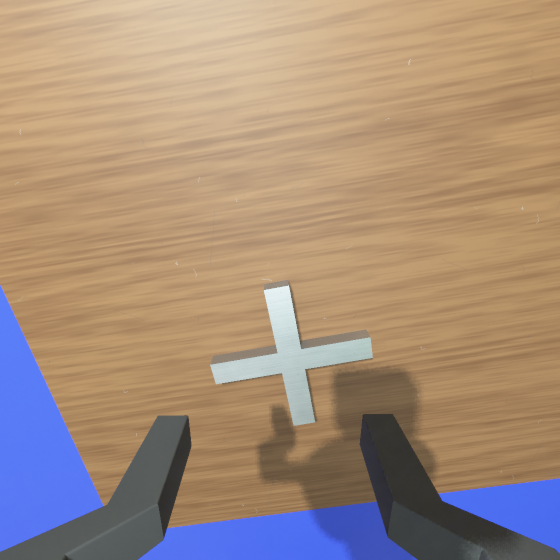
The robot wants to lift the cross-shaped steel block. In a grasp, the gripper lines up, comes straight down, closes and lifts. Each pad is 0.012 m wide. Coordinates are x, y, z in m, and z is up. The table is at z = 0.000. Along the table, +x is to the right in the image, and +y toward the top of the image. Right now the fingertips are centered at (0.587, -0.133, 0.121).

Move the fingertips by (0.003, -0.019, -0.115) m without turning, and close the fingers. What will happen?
It's held firmly, and lifts cleanly.

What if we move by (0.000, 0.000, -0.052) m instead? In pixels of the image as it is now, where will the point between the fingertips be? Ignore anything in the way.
(275, 342)

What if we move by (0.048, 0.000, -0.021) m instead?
(410, 384)

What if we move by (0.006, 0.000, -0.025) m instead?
(293, 379)

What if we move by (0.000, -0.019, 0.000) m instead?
(276, 478)

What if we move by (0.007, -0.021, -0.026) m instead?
(294, 423)

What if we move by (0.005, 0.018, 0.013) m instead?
(296, 413)

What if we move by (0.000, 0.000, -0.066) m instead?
(275, 327)
